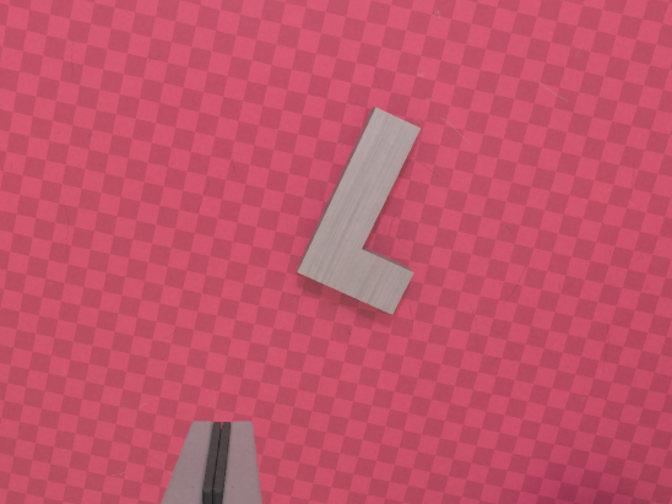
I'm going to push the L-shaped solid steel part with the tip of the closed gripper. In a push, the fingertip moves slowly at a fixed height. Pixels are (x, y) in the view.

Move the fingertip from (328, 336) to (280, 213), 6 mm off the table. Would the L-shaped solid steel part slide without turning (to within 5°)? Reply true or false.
false
